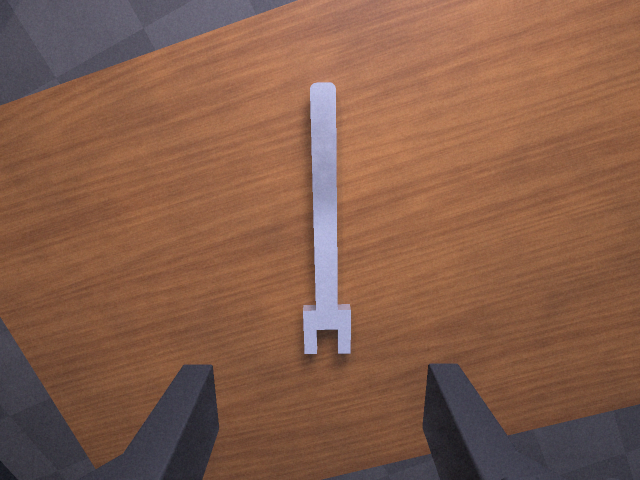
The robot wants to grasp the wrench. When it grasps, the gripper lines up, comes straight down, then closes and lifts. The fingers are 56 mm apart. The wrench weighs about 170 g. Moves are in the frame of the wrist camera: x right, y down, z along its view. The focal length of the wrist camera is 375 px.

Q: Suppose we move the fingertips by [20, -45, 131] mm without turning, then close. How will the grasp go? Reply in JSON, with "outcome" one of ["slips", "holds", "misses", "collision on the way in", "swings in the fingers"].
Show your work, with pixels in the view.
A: Open fingertips: [306, 236] and [397, 235]
Their height above the table: 2 mm
Way in: clear.
The fingers overlap it by 6 mm from their tips.
Width at the pads: 13 mm
Once gripped, the pads press on it head-on.
Weight: about 170 g
Center of mass: [325, 243], 5 mm horizontally from the middle of where it's gripped
The pads can hold that.
Answer: {"outcome": "holds"}
